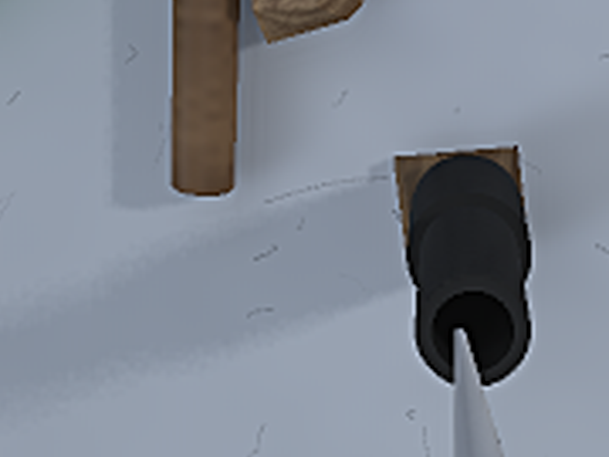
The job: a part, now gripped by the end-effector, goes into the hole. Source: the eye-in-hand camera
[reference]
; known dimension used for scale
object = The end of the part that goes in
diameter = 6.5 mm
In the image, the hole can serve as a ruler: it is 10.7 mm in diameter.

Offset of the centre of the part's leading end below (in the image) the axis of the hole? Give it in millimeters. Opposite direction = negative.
-4.5

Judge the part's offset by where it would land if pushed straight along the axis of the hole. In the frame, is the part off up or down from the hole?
up

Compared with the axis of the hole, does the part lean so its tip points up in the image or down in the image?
Up
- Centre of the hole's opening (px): x=472, y=331
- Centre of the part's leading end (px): x=459, y=333
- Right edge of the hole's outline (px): x=514, y=331
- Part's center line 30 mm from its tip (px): x=474, y=432

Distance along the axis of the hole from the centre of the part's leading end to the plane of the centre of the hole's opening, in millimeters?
Unclear from nearly end-on: roughly 7 to 36 mm. A side view would help.
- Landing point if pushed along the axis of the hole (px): x=459, y=297
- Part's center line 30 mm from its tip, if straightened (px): x=461, y=398
